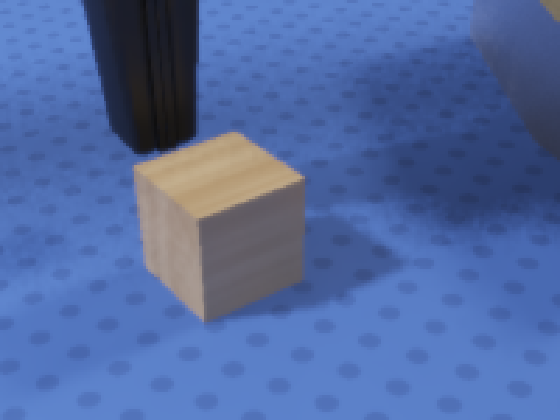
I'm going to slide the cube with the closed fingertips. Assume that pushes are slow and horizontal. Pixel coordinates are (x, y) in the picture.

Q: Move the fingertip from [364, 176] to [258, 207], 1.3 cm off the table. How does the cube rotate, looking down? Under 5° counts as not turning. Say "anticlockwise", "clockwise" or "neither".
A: neither
